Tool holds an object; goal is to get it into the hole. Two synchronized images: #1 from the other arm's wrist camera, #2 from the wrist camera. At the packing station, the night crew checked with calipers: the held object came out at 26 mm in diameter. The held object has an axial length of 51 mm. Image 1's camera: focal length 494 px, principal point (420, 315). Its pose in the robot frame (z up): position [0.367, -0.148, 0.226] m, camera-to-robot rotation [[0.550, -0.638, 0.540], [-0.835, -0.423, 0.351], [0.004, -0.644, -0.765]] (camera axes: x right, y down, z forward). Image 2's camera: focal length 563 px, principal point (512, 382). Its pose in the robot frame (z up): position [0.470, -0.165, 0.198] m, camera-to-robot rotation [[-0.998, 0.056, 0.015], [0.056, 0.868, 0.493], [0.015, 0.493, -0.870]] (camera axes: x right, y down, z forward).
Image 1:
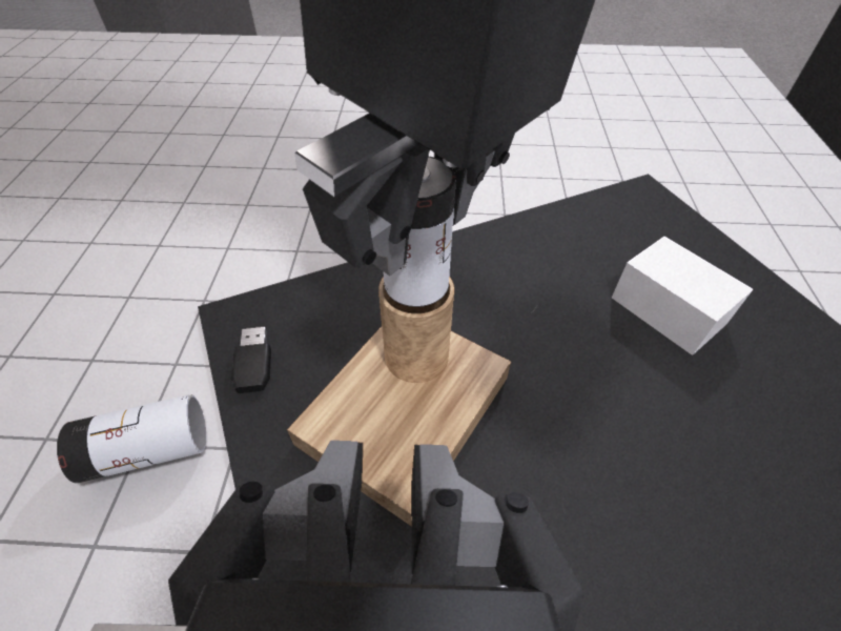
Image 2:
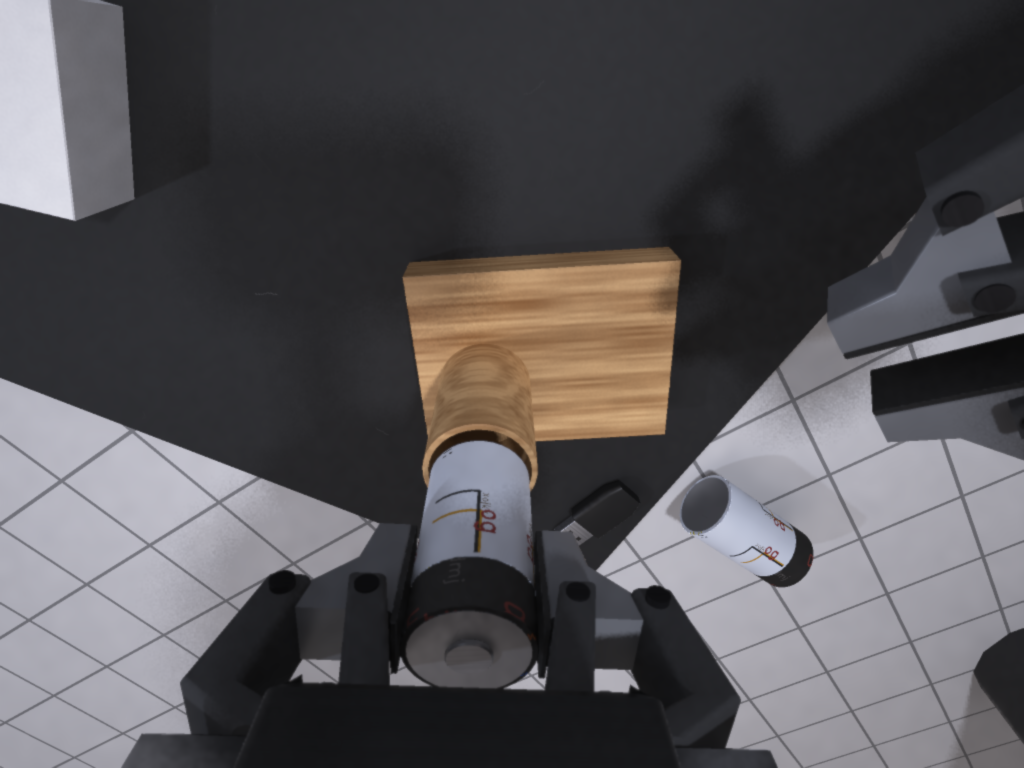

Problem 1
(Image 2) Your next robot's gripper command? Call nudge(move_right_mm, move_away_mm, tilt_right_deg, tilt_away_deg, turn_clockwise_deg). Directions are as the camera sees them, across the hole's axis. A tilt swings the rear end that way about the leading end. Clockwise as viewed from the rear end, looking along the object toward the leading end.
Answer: nudge(0.0, 0.0, 0, 0, 0)
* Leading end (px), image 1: (416, 282)
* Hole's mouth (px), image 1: (416, 288)
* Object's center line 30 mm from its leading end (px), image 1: (416, 224)
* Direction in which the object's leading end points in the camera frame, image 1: [-0.01, 0.64, 0.76]
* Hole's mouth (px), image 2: (480, 472)
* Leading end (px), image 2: (479, 480)
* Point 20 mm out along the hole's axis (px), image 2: (477, 525)
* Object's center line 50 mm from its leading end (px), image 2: (469, 653)
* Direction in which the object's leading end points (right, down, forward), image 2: [-0.01, -0.49, 0.87]
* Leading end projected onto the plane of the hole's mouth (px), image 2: (480, 472)
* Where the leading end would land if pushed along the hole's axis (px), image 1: (416, 287)
